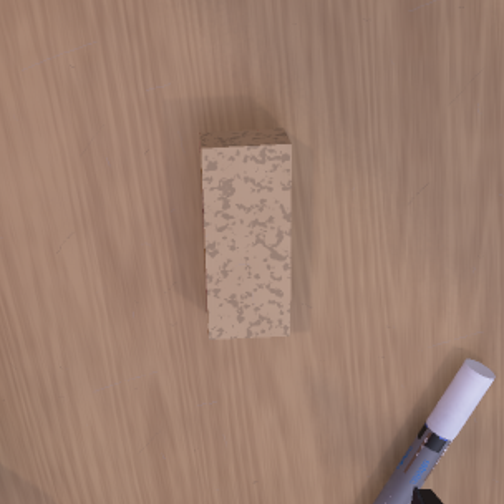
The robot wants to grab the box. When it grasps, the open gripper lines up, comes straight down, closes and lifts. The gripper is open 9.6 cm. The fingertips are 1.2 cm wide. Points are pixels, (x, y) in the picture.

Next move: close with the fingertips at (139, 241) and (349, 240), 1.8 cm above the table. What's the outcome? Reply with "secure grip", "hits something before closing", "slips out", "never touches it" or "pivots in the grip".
secure grip
